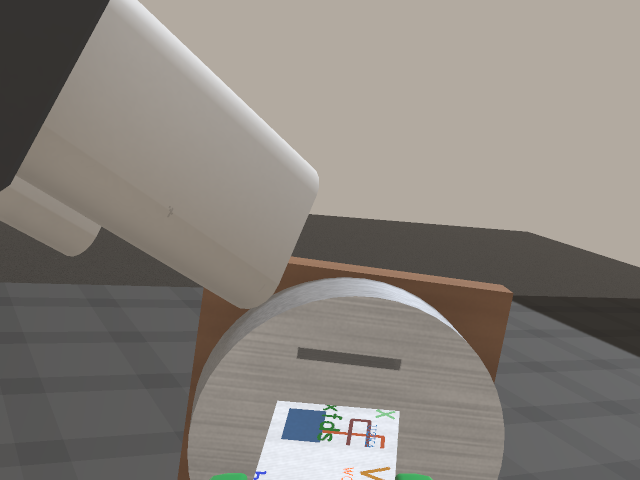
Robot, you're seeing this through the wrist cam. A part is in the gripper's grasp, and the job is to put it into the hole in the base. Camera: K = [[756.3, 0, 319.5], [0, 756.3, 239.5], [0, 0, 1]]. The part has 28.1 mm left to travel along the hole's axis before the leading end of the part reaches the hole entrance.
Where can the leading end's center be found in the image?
(337, 409)
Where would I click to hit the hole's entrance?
(349, 359)
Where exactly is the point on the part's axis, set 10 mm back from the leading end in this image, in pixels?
(331, 443)
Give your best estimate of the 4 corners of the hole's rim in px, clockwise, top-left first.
(298, 347), (401, 360), (399, 370), (296, 358)
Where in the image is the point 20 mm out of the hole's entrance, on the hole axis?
(363, 393)
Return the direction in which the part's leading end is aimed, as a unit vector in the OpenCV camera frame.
[0.14, -0.42, 0.90]
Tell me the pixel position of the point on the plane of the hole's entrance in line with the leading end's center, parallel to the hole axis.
(322, 359)
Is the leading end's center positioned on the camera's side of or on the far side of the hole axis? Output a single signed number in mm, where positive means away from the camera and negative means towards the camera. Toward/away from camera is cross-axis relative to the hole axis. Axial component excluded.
-2.3
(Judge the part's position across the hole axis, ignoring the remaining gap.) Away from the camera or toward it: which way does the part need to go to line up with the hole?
away
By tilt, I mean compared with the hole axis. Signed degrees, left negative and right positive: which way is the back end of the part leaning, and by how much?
-18°
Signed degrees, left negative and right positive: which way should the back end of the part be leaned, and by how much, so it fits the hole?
+18°
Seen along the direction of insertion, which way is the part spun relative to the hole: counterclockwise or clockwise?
It's spun counterclockwise.
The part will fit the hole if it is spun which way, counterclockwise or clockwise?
clockwise
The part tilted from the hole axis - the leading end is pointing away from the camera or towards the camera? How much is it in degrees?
9° towards
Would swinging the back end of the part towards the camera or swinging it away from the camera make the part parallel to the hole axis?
Towards
